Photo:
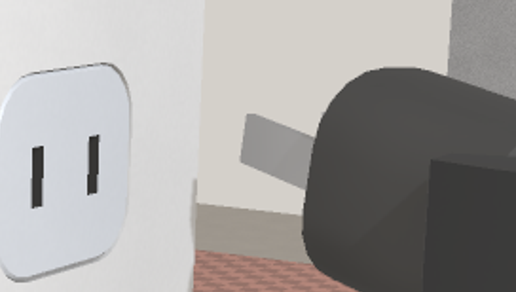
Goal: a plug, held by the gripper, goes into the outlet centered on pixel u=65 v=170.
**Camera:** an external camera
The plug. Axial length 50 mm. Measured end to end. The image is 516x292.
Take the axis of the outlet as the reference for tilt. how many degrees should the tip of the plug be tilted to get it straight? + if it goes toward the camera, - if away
+23°

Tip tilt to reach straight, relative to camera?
23° toward the camera.

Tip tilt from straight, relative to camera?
23° away from the camera.

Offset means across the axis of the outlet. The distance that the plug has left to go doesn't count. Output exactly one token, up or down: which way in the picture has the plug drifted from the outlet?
up

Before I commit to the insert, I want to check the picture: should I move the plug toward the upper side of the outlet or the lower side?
Move it toward the lower side in the picture.

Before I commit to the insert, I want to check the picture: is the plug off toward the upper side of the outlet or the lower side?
It's off toward the upper side in the picture.

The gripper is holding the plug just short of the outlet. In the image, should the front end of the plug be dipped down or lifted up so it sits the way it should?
down

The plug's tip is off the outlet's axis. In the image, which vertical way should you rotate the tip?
Down

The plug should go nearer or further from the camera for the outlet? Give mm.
Nearer, 28.6 mm.

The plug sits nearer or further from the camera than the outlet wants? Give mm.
Further, 28.6 mm.
